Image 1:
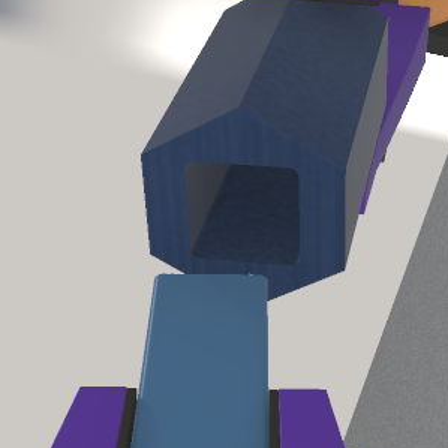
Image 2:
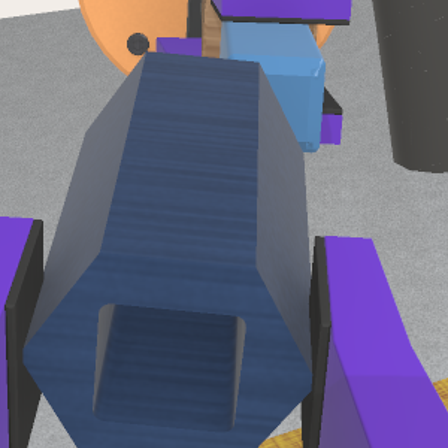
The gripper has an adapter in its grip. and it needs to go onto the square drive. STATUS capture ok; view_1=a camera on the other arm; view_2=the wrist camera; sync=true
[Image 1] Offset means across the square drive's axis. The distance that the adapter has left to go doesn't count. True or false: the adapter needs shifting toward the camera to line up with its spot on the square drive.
False
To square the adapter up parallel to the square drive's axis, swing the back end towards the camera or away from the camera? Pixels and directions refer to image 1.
Away
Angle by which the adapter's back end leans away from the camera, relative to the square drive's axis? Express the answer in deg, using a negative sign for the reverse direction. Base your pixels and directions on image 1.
-3
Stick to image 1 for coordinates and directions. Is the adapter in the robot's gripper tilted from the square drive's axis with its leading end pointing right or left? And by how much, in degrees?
Left, 11°
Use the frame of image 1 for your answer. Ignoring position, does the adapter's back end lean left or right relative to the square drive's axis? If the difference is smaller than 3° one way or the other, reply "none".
Right
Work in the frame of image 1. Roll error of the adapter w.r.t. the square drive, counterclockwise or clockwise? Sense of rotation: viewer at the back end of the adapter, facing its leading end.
Clockwise
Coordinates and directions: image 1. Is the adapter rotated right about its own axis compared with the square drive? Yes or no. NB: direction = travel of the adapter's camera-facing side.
No
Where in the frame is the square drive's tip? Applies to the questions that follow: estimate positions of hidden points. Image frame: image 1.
(211,311)
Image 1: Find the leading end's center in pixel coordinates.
(243,214)
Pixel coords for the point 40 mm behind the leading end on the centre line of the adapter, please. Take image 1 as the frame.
(300,70)
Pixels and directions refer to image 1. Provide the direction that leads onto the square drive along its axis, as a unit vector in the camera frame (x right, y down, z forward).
[-0.02, 0.51, -0.86]
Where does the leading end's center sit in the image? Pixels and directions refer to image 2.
(194,142)
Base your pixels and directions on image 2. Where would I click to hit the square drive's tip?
(274,107)
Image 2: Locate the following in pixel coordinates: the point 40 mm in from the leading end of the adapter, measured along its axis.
(171,340)
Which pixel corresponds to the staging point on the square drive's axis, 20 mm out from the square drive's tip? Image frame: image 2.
(285,154)
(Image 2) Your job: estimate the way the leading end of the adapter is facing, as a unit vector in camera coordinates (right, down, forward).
[0.03, -0.40, 0.92]
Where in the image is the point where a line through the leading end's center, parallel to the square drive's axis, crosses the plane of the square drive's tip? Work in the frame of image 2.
(195,130)
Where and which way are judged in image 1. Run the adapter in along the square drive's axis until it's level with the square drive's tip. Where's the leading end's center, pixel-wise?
(242,237)
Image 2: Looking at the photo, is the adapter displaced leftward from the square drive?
Yes
